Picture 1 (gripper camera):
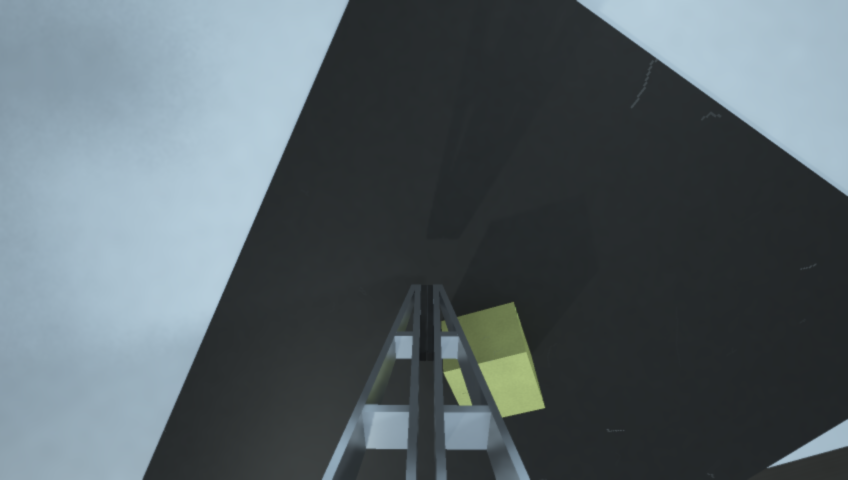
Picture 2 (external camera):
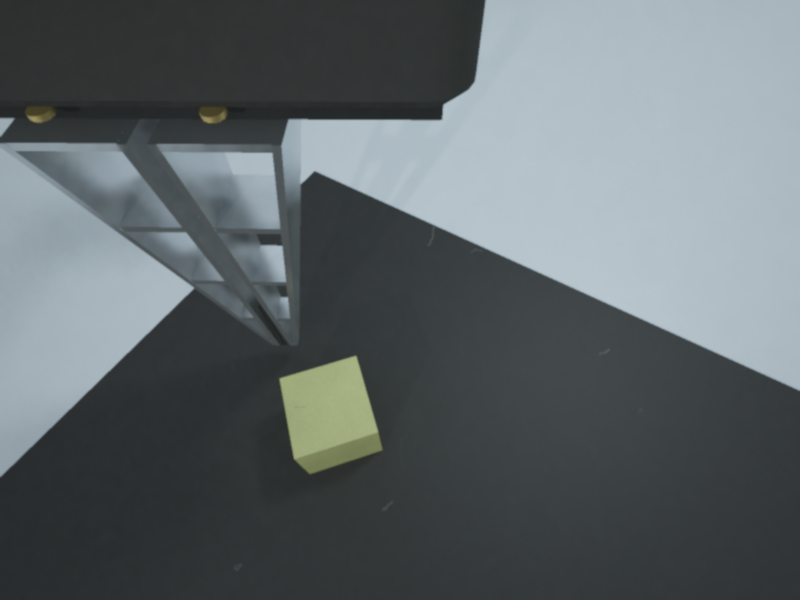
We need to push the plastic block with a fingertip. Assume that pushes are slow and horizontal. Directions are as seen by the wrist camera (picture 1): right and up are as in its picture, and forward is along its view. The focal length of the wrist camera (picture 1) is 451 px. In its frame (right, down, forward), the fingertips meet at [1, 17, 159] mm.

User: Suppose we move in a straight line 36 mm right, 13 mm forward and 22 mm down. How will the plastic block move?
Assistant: It slides, and turns clockwise by about 30° (seen from above).

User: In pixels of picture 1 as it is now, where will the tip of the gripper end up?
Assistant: [521, 342]

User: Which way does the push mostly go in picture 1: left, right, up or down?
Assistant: right
